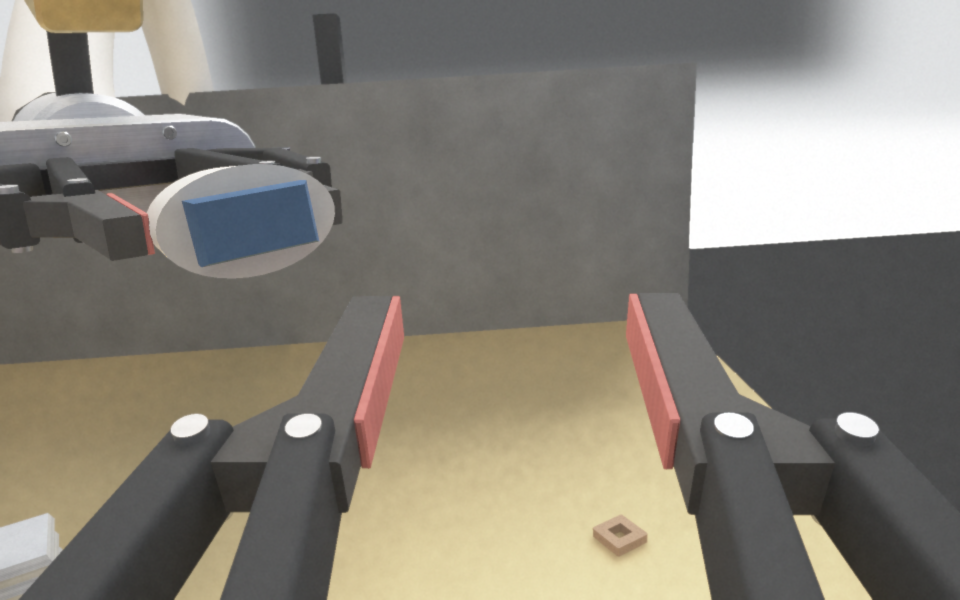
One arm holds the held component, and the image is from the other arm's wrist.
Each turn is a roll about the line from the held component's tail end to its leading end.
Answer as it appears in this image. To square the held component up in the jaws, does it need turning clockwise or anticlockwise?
Clockwise
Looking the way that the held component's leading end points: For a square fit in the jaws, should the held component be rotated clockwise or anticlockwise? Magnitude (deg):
4 deg anticlockwise
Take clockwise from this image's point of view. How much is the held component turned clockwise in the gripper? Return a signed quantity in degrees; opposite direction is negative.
-4
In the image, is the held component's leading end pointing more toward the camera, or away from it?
Toward
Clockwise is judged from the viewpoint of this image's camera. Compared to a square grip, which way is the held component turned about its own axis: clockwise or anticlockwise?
Anticlockwise
